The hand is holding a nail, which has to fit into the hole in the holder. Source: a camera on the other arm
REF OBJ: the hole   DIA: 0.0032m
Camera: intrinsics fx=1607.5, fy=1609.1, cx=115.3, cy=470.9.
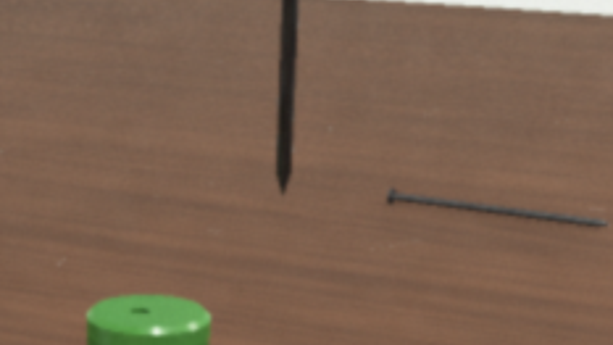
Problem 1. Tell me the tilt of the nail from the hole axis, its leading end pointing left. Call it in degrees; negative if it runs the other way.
-1

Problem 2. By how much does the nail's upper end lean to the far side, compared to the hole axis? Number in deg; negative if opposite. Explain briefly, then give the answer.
If it were straight, the nail would be seen about 77° from end-on
It's seen about 63° from end-on
Its upper end leans 77 - 63 = 14° to the near side, so its leading end points to the far side
Answer: -14

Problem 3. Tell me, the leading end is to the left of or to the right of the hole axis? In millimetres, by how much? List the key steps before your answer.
Leading end at (282, 194), hole at (139, 311)
Gap along the axis ≈ 18.9 mm
Pushed straight in, it lands at (276, 310)
Its miss has a component of 136.5 px right
Scale that way ≈ 6.25 px/mm
Offset = 136.5 / 6.25 = 21.8 mm
Answer: 21.8 mm right

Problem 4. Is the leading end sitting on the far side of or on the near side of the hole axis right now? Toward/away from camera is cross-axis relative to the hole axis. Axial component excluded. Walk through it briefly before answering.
Leading end at (282, 194), hole at (139, 311)
Gap along the axis ≈ 18.9 mm
Pushed straight in, it lands at (276, 310)
Its miss has a component of 5.4 px to the far side
Scale that way ≈ 1.83 px/mm
Offset = 5.4 / 1.83 = 3.0 mm
Answer: Far side
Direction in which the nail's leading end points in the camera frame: [0.03, 0.80, 0.60]
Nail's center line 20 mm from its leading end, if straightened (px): (290, 63)
